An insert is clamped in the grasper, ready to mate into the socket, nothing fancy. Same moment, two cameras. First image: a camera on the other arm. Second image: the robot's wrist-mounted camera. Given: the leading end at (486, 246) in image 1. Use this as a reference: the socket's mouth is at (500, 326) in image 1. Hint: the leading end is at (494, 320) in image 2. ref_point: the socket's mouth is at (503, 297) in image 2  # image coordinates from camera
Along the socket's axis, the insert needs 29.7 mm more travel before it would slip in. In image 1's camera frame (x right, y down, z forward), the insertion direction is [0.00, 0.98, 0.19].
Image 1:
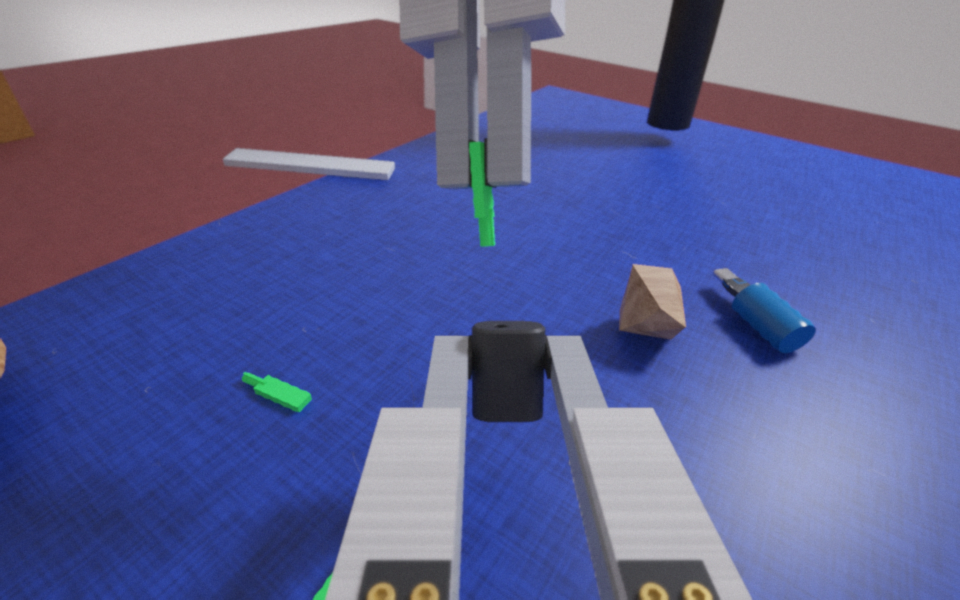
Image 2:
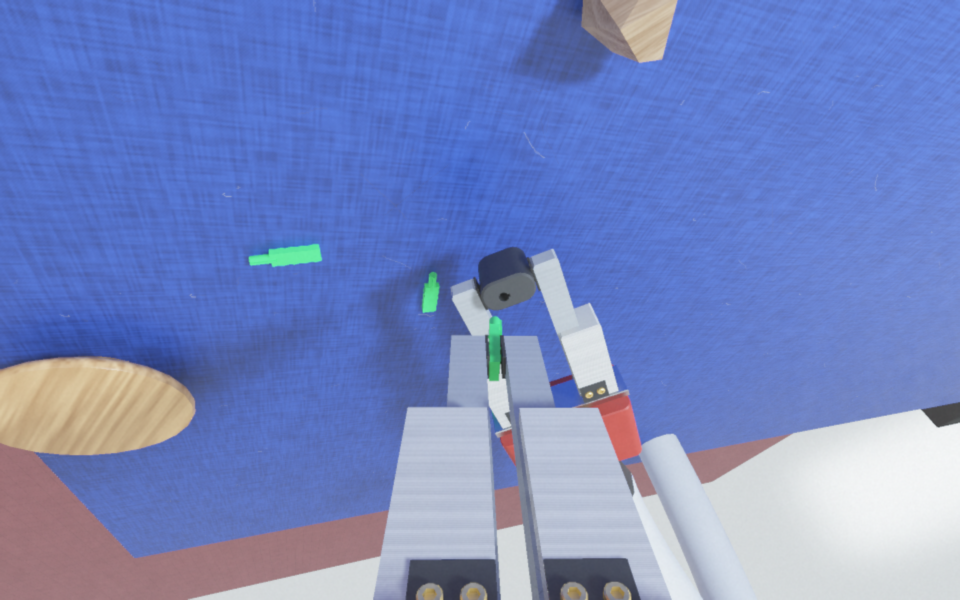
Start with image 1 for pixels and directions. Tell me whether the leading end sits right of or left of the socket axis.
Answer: Left

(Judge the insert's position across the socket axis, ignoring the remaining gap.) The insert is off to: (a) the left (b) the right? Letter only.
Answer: a

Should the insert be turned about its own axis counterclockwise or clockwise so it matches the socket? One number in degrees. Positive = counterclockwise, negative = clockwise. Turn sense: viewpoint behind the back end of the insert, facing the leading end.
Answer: +22

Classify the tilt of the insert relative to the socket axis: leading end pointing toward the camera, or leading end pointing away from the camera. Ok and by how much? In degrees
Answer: 1° toward

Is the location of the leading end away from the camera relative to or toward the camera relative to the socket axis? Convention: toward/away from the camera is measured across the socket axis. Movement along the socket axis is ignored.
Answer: Away

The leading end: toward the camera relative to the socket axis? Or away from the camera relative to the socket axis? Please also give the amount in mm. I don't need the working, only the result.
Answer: 6 mm away

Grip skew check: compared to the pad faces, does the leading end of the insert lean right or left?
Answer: Right

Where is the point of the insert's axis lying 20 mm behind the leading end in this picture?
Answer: (482, 192)

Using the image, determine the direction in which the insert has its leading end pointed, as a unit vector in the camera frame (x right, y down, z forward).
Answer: [0.07, 0.98, 0.17]

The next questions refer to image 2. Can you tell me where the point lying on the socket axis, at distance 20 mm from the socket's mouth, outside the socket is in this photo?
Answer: (507, 317)

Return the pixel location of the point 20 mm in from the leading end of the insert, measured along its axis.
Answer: (494, 345)

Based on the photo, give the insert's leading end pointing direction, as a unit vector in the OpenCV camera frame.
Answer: [0.02, -0.47, 0.88]

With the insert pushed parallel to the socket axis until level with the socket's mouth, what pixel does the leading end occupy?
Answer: (489, 290)

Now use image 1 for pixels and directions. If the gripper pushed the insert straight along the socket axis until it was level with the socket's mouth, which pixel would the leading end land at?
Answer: (486, 322)

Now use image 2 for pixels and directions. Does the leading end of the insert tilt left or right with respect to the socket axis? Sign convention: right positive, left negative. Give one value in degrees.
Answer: +4

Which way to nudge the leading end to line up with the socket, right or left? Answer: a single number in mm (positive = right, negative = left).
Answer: +6

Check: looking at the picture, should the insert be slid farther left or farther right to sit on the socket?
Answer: Farther right
